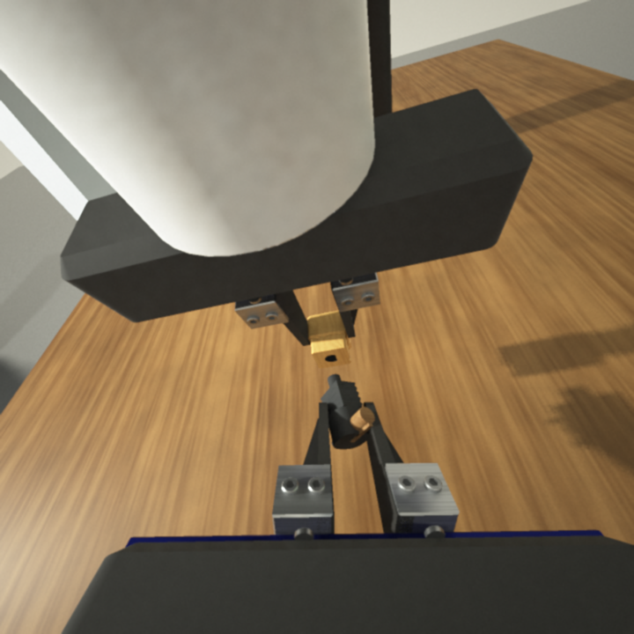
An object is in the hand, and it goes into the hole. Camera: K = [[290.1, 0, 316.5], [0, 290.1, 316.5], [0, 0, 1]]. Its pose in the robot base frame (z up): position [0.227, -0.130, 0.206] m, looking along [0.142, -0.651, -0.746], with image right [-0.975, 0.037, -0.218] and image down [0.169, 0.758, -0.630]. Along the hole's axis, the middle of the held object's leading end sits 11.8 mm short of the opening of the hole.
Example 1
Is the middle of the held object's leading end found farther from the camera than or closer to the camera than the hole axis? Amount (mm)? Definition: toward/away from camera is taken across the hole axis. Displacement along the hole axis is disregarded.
closer, 1.2 mm
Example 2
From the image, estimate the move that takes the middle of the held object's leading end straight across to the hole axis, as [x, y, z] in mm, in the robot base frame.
[0.1, -0.1, -1.2]
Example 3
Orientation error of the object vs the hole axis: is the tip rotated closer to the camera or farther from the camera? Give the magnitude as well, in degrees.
farther, 8°
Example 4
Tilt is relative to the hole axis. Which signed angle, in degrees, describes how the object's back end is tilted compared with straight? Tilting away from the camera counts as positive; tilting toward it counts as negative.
-8°
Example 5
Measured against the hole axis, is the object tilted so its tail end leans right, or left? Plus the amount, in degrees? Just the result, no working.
right, 9°
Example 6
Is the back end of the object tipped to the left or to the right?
right
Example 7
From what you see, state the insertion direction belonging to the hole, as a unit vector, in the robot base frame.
[0.01, -1.00, 0.06]
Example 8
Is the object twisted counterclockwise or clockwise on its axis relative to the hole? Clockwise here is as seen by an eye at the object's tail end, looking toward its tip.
clockwise
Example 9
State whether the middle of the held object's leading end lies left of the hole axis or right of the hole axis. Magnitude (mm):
left, 0.1 mm
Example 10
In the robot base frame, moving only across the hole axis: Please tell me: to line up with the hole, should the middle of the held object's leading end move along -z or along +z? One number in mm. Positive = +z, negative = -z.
-1.2
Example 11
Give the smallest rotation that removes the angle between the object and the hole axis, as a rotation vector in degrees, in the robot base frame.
[-6, -1, -9]
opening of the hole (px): [332, 358]
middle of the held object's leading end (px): [333, 377]
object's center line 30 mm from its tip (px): [349, 434]
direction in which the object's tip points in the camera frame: [-0.19, -0.68, 0.70]
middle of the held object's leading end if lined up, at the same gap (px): [334, 378]
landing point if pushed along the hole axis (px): [331, 357]
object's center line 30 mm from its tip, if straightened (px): [340, 439]
